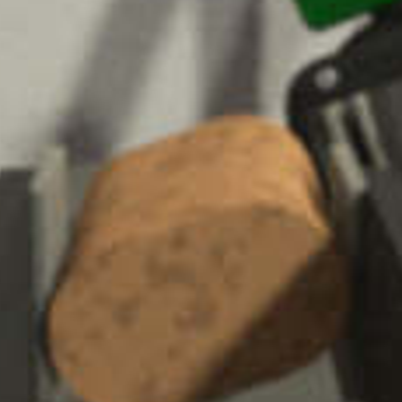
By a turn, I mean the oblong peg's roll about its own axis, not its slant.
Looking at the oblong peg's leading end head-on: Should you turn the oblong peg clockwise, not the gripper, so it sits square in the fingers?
No
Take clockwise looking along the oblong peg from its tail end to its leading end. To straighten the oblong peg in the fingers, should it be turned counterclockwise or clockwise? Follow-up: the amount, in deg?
19.6 deg clockwise
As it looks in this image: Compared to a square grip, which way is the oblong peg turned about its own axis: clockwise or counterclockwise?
Counterclockwise
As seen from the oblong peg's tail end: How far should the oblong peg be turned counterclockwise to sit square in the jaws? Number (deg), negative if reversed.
-19.6
